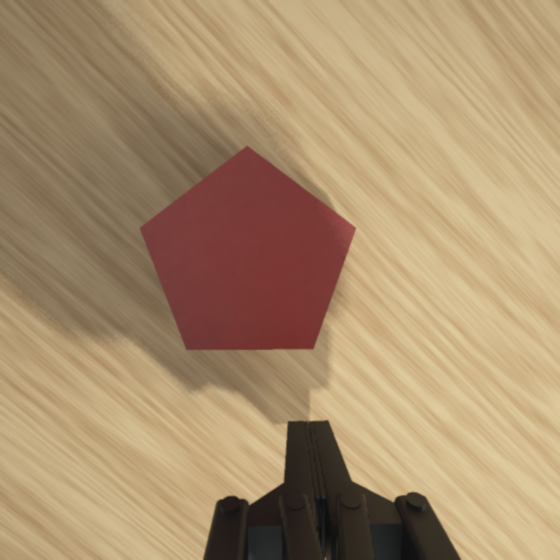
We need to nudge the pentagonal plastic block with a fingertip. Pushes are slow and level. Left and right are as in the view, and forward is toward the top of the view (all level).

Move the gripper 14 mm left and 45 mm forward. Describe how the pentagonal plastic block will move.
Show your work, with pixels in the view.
The push goes from (308, 444) to (267, 318).
In the view, it goes mostly up.
The center of mass is at (251, 259).
The push's line passes through the center of mass.
Pushing up, through the center of mass, slides it with almost no turn.
Answer: It slides along with almost no turn.
